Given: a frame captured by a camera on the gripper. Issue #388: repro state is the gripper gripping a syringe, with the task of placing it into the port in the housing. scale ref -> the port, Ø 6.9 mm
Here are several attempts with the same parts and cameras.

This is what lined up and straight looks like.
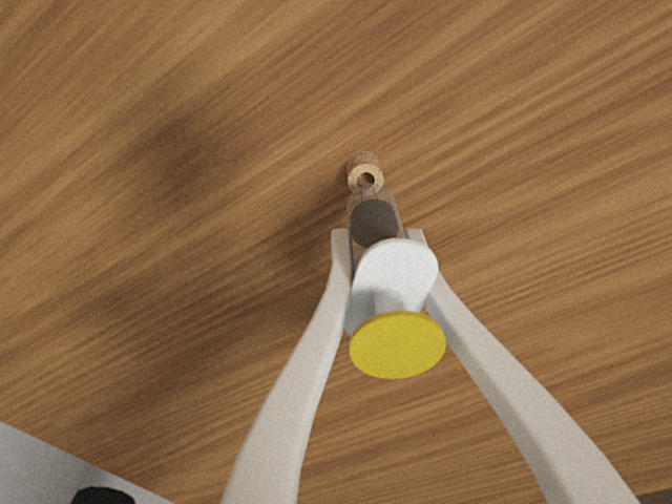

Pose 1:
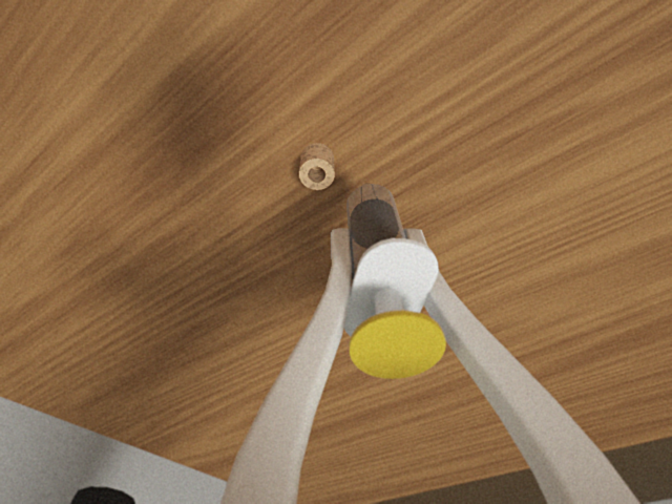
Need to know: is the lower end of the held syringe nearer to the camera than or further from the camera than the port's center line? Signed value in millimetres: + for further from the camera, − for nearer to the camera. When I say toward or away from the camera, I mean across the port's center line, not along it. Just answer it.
1.8

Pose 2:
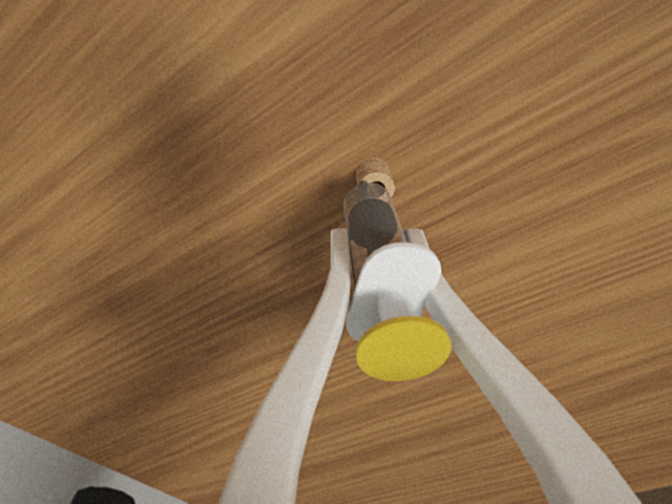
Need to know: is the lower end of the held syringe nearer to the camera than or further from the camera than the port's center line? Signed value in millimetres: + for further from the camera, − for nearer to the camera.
-2.7
